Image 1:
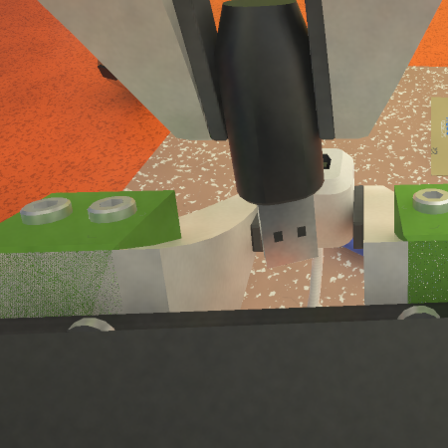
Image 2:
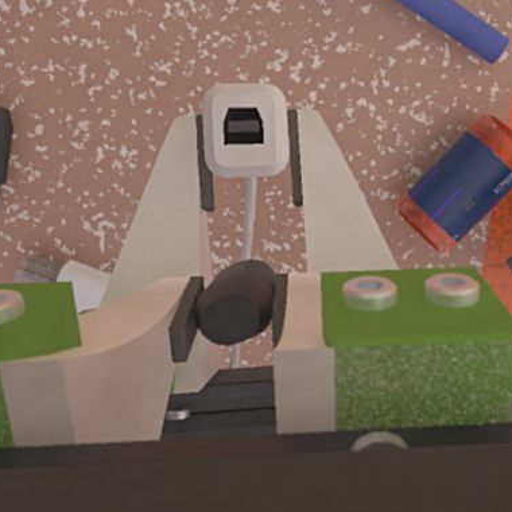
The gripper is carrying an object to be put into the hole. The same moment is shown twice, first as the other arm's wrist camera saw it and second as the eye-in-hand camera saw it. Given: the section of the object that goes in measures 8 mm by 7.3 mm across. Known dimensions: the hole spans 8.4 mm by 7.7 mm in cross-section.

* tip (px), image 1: (289, 250)
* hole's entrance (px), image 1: (312, 161)
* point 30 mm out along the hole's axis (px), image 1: (301, 26)
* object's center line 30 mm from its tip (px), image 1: (268, 70)
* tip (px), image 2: (250, 277)
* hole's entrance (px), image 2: (243, 125)
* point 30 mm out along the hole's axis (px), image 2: (225, 112)
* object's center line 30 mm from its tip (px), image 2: (236, 307)
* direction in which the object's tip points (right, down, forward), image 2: [-0.06, -0.11, 0.99]
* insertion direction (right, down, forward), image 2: [-0.06, -0.11, 0.99]
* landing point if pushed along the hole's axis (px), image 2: (250, 276)
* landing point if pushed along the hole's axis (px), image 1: (289, 250)
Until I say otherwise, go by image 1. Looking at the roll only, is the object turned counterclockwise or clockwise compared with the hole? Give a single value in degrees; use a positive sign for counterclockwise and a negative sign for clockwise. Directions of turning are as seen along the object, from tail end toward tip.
20
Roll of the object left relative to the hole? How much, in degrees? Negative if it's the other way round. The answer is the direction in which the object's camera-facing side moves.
-20
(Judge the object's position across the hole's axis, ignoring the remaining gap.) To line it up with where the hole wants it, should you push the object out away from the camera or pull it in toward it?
Push out
